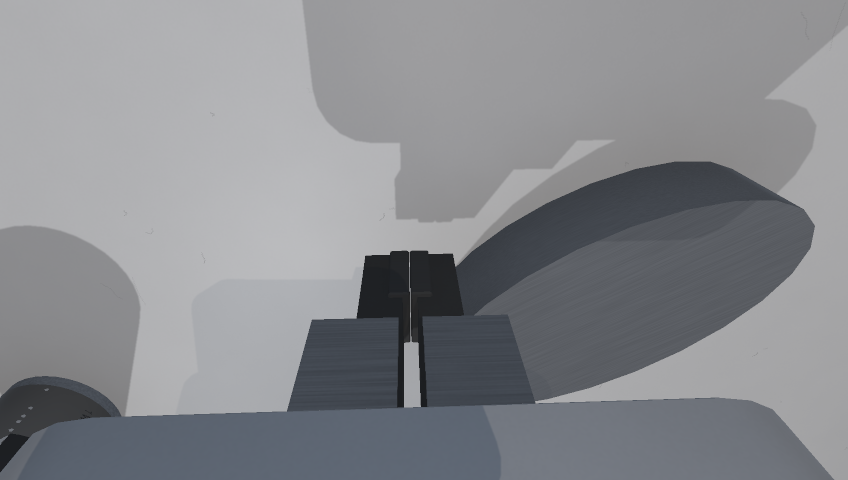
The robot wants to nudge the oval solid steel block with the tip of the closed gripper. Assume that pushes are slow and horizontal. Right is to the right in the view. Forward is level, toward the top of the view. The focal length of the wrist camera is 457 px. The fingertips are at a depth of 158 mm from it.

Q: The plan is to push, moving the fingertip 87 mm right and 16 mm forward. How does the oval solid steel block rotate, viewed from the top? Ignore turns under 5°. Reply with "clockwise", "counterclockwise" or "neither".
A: clockwise

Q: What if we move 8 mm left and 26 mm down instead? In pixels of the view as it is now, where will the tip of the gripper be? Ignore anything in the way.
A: (388, 237)

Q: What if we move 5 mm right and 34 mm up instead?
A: (429, 341)
